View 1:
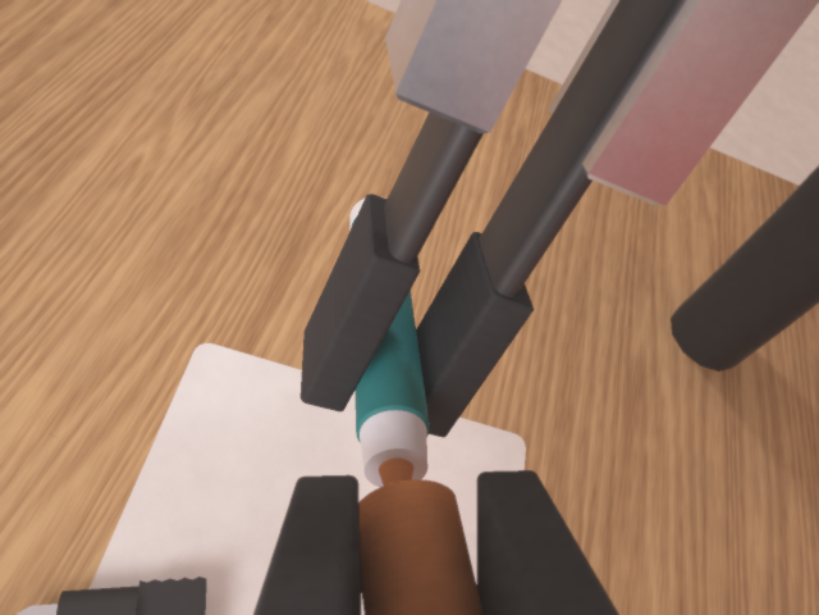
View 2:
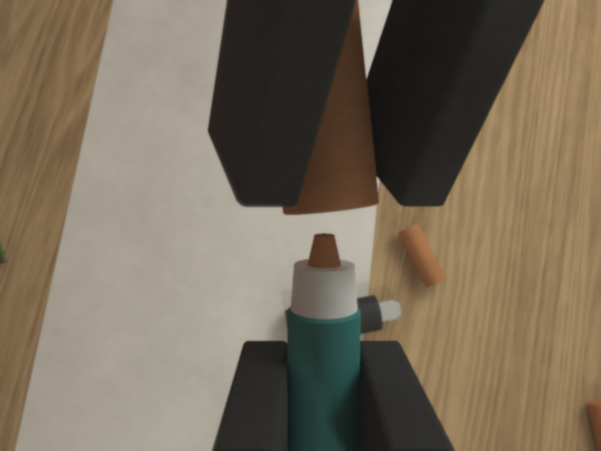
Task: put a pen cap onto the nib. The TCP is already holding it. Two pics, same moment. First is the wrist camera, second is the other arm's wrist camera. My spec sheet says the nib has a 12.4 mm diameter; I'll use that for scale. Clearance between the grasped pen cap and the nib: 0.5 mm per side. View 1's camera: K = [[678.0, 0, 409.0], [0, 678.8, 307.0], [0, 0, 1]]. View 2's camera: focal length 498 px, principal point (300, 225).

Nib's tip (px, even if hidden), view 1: (398, 495)
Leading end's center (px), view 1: (404, 507)
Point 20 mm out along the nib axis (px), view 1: (407, 610)
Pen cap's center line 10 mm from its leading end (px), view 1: (415, 567)
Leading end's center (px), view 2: (330, 209)
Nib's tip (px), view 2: (324, 234)
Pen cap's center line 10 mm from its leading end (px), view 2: (324, 151)
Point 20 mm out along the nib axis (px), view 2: (325, 122)
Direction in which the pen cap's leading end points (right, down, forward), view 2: [0.12, 0.99, 0.08]
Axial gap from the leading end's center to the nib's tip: 5 mm
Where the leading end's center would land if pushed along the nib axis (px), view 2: (330, 238)
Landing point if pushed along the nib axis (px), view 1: (402, 481)
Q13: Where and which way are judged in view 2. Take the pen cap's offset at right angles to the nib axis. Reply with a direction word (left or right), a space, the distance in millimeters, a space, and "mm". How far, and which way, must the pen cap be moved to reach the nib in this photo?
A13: left 1 mm
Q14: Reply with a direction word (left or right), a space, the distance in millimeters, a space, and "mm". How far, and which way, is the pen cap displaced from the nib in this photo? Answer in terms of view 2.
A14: right 1 mm
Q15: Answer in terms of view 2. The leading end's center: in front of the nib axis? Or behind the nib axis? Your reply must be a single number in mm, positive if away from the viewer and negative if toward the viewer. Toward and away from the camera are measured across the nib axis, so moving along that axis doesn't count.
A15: -4
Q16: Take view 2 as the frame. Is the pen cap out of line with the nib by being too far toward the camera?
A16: Yes
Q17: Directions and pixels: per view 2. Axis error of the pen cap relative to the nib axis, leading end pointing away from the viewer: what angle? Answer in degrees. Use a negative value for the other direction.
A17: -3
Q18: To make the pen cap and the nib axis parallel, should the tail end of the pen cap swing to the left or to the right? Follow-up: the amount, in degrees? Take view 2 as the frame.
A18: 7° right
